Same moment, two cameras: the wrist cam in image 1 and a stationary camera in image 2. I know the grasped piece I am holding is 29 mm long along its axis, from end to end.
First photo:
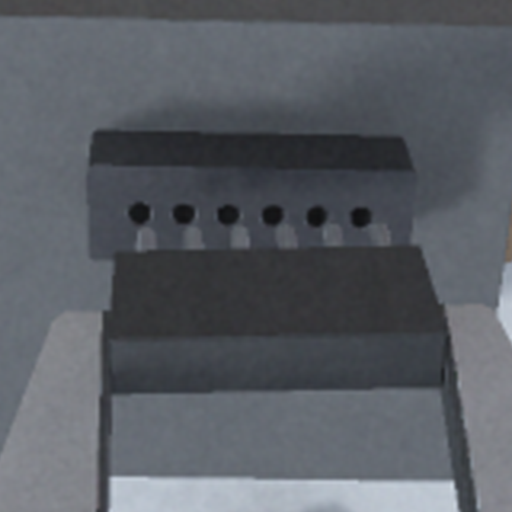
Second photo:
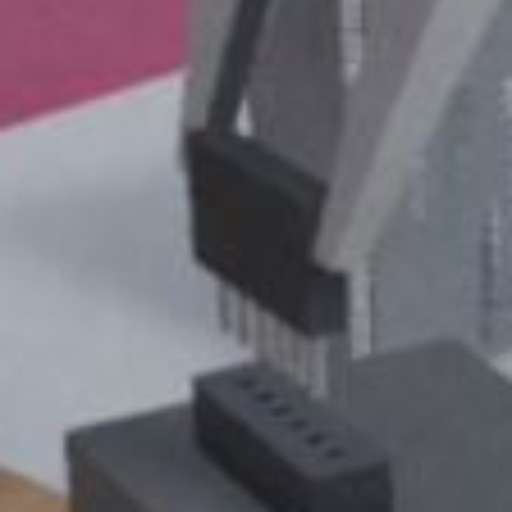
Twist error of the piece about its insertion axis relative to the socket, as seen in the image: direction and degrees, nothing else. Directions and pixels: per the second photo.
counterclockwise 2.4°
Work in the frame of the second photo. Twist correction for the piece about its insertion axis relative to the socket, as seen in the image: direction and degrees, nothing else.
clockwise 2.4°
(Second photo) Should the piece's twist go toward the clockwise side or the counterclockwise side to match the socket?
clockwise
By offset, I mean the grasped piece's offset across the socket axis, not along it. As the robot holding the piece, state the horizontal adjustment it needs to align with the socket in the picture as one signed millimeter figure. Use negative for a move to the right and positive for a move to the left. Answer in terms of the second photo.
-2.0 mm
